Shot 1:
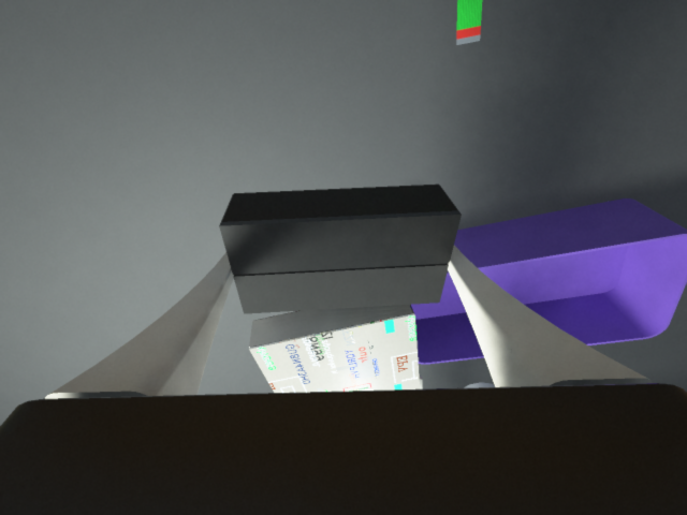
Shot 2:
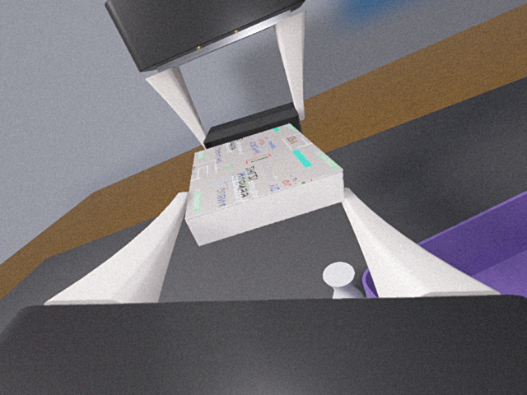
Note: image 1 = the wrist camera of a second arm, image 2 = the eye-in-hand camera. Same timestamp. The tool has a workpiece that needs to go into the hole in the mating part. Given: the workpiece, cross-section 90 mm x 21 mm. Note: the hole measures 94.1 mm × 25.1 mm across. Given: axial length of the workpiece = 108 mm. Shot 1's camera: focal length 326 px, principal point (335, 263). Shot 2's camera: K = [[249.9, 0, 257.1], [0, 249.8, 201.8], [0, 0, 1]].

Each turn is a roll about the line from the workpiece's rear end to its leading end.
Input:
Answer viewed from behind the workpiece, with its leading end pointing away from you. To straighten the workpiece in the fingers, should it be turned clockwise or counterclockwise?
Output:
clockwise
